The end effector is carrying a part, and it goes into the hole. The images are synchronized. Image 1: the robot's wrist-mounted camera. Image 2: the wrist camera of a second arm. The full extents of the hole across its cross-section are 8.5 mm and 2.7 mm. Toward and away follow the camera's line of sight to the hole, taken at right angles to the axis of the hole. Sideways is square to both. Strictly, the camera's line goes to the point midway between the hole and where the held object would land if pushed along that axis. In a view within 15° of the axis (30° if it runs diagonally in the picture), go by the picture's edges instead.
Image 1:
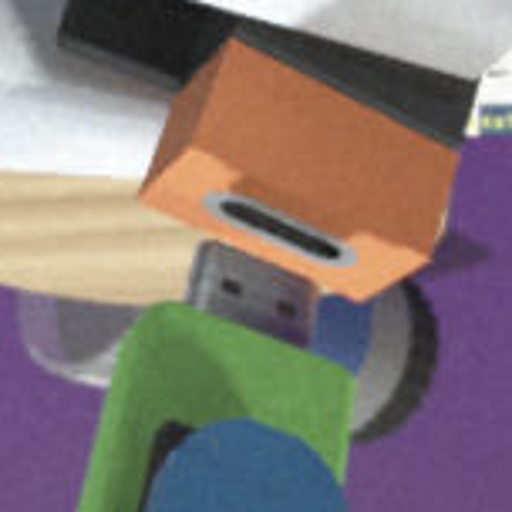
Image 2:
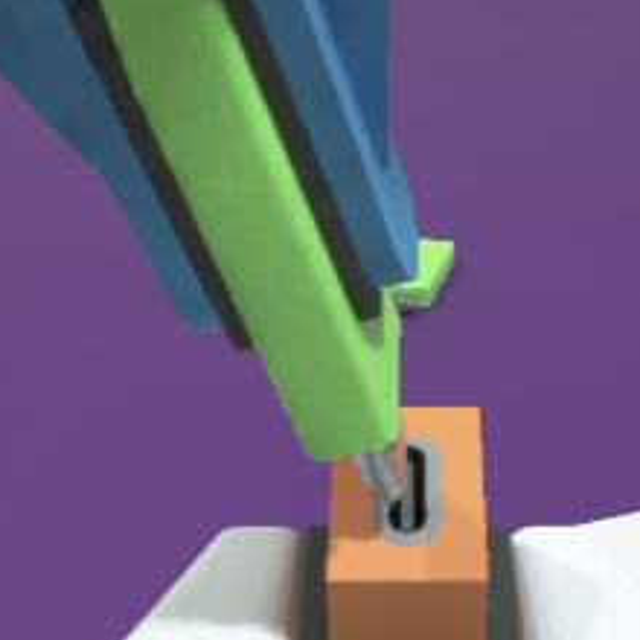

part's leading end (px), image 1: (258,267)
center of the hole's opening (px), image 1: (281,230)
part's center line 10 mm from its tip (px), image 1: (233,396)
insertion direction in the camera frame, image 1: [0.20, -0.89, 0.40]
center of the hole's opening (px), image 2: (407,488)
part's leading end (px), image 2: (389,462)
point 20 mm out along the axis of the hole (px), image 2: (407,267)
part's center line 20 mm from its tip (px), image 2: (292,237)
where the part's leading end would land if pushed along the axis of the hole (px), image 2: (389,498)
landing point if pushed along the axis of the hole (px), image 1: (275,218)
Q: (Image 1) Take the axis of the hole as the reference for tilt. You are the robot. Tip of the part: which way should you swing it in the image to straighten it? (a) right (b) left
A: a
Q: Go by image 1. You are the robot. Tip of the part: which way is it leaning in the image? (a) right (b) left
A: b
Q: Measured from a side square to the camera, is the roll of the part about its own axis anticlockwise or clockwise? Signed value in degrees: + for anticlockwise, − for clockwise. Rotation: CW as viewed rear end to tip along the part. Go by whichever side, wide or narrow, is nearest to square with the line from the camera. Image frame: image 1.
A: -19
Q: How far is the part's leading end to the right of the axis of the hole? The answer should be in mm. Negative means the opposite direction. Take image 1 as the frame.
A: -1
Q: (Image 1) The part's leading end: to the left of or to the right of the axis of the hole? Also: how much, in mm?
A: 1 mm left
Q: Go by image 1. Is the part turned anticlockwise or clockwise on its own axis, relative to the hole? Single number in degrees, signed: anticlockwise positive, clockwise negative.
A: 0
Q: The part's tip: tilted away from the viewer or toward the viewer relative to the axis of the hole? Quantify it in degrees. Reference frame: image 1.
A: 16° away
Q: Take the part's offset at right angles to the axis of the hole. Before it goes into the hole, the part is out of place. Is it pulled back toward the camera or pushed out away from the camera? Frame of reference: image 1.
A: Pulled back
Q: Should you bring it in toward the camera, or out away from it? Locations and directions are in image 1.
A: Out away from it
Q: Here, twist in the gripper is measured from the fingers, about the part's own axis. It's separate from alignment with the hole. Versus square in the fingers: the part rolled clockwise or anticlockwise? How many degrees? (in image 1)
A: 0°
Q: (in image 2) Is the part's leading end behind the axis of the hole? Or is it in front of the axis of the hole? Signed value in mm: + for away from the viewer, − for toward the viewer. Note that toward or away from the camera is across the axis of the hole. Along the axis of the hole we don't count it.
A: -1
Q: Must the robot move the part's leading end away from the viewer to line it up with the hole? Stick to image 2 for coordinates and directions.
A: yes
